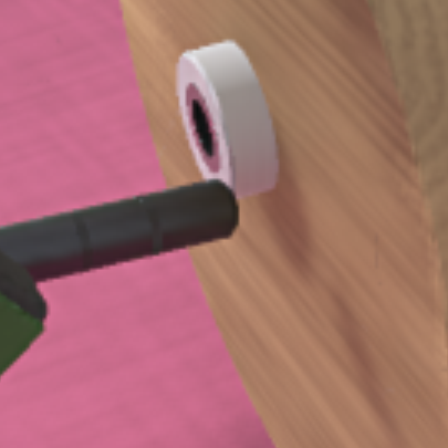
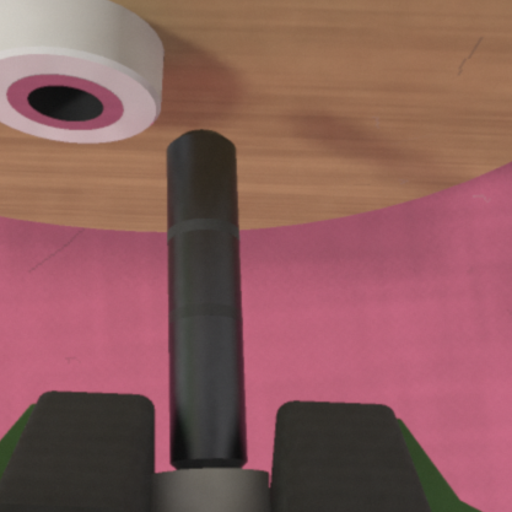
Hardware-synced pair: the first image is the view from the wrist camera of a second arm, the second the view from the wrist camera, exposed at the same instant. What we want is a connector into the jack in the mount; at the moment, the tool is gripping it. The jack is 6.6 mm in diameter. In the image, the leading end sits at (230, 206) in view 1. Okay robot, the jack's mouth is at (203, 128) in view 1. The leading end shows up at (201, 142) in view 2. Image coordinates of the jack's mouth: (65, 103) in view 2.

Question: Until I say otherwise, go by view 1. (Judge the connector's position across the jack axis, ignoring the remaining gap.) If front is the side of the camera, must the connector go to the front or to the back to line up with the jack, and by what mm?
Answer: To the back, 8.7 mm.

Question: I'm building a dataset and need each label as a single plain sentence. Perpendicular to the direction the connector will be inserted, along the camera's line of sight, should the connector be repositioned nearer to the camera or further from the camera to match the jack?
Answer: It should be repositioned further from the camera.

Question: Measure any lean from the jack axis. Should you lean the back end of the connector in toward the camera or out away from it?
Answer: away

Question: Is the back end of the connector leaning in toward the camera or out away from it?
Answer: toward

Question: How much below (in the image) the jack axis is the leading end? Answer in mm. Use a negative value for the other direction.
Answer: 8.6

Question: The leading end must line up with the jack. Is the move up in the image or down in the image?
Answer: Up
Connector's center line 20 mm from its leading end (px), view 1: (48, 248)
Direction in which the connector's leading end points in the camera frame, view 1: [0.87, -0.25, 0.42]
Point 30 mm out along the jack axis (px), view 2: (39, 449)
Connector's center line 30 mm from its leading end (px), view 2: (209, 474)
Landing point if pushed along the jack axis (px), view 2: (201, 124)
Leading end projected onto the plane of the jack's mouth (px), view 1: (246, 201)
